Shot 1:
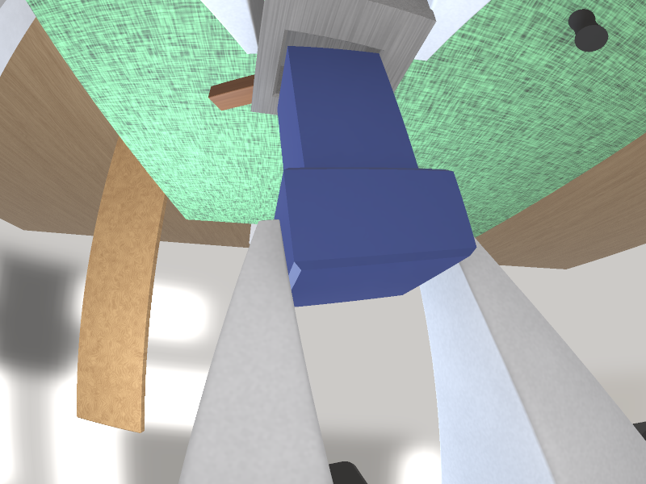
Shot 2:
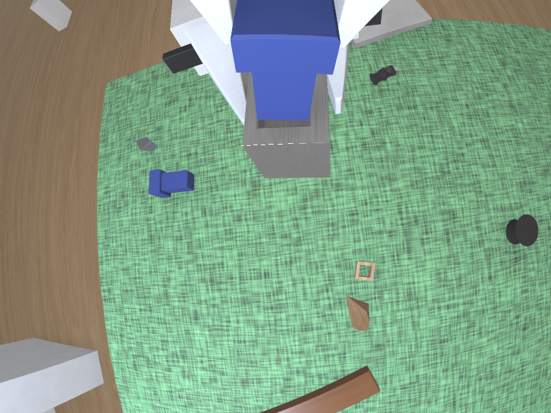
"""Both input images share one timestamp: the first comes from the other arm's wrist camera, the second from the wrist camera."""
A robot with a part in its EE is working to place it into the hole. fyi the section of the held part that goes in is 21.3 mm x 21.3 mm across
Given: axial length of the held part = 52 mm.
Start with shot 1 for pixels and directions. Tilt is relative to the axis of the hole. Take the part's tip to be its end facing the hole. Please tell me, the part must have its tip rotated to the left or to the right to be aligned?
To the right.
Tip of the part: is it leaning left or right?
Left.
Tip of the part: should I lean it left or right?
Right.
